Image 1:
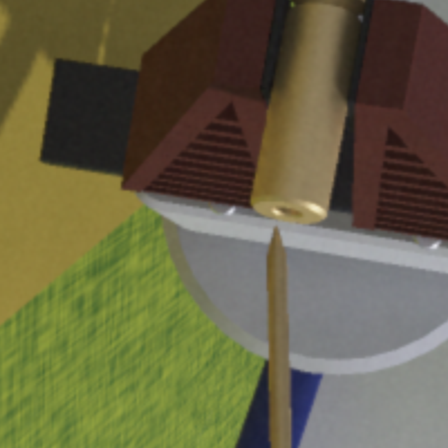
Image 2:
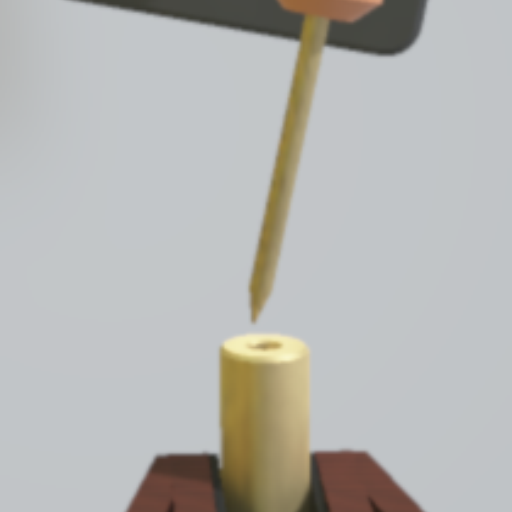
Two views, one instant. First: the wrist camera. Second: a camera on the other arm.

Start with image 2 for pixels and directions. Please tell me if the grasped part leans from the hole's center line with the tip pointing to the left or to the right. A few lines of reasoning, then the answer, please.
Tip at x=253, y=323
20 mm back along its center line: x=299, y=101
If it were straight, that would be at x=251, y=96
The difference has a component of 48.8 px to the right
At about 11.68 px/mm, that's 48.8 / 11.68 = 4.2 mm
Its rear end leans asin(4.2 / 20) = 12° that way, so its tip points to the left
Final answer: Left

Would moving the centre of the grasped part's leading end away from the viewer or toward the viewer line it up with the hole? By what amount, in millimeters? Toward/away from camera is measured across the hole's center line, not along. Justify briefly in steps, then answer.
Image 2: tip at x=253, y=323, hole at x=263, y=345
Image 1: tip at x=276, y=225, hole at x=287, y=212
Let g be the gap along the axis, d the offset away from image 2's camera, and s the offset to the right in image 2
s ≈ -0.9 mm
In image 2 it looks 1.9 mm out along the axis: 0.96 g + 0.26 d = 1.9
In image 1 it looks 1.5 mm out along the axis: 0.96 g - 0.27 d = 1.5
Solving: g = 1.8 mm, d = 0.8 mm
Final answer: Toward, 0.8 mm
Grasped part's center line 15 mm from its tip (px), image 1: x=279, y=373
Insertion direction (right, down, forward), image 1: [0.19, -0.98, 0.06]
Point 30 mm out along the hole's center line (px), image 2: x=260, y=1
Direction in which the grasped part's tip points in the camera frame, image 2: [-0.19, 0.97, 0.14]
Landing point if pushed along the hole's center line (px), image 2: x=253, y=342
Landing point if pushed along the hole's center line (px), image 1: x=279, y=208

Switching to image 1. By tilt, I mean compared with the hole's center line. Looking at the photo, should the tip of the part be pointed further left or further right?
It should be pointed further right.
